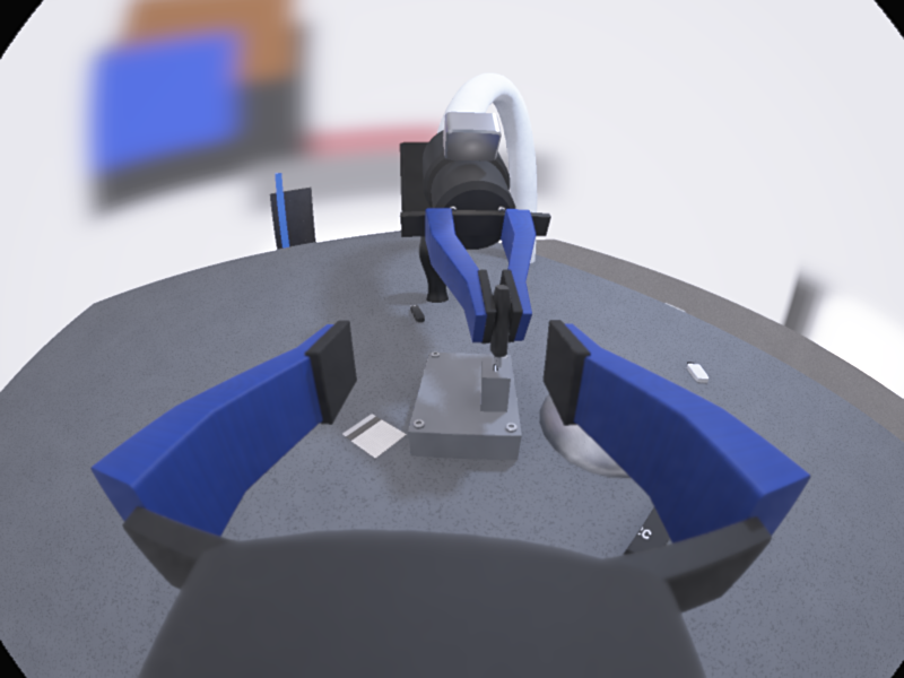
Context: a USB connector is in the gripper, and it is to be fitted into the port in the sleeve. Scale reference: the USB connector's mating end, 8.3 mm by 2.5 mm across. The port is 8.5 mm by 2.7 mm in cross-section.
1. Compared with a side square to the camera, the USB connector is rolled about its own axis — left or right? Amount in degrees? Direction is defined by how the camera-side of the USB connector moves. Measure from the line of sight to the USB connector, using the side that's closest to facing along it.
Hard to tell from this view: probably between 3° left and 32° right. A closer look or another angle would help.

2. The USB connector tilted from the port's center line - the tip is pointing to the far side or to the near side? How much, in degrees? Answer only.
Near side, 1°

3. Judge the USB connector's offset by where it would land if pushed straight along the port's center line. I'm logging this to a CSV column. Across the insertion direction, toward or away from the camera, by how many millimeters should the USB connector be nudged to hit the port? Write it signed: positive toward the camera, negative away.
-10.7

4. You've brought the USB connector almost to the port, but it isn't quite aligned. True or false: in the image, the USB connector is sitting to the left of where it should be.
False

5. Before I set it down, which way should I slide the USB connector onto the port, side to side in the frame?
Left

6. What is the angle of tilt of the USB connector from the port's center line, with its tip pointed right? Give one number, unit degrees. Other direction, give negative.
0

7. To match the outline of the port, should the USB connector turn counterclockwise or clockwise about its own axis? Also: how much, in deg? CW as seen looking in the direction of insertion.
Unclear from this view: probably between 44° clockwise and 10° clockwise. A closer look or another angle would help.

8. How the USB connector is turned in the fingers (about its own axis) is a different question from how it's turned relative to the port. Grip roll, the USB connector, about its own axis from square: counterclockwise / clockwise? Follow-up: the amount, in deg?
Can't tell exactly from this view: probably between 21° clockwise and 14° counterclockwise. A closer look or another angle would help.

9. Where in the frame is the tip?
(497, 364)

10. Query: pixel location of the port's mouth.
(495, 367)

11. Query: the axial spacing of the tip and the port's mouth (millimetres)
8.8 mm

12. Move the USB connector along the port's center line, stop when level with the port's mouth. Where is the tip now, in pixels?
(496, 377)

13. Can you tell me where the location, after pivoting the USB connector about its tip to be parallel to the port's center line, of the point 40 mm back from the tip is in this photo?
(501, 293)
